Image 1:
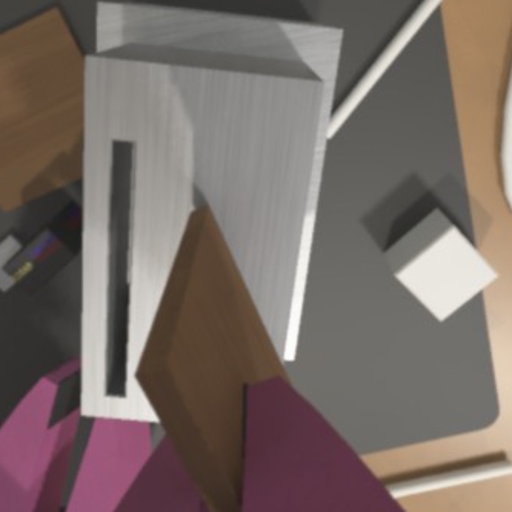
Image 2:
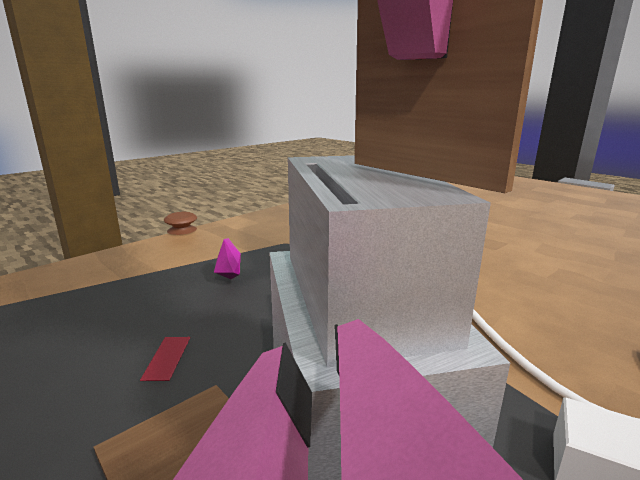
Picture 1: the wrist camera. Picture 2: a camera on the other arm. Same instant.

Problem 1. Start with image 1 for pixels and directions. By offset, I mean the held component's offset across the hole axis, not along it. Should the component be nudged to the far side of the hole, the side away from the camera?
No
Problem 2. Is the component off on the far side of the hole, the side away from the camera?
Yes
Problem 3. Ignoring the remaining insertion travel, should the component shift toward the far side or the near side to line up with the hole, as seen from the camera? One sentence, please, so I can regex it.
It should shift toward the near side.
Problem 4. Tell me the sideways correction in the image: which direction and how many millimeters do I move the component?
Left, 31.8 mm
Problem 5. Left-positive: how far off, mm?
-31.8 mm
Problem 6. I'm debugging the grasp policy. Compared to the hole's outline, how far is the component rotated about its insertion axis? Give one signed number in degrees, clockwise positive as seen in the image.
-29°
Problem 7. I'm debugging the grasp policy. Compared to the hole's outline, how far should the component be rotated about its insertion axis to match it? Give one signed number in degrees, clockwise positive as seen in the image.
29°
